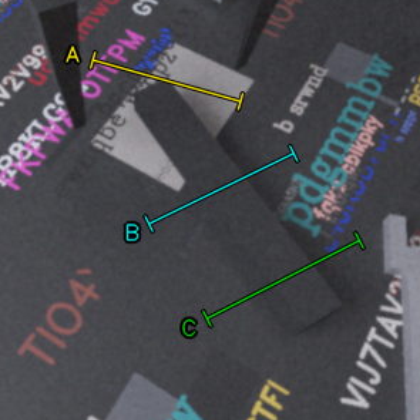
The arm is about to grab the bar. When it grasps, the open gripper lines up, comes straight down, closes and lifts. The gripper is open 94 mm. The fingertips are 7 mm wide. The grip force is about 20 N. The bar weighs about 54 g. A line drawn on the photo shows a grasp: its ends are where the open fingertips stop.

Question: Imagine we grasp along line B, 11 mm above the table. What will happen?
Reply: It's held firmly, and lifts cleanly.
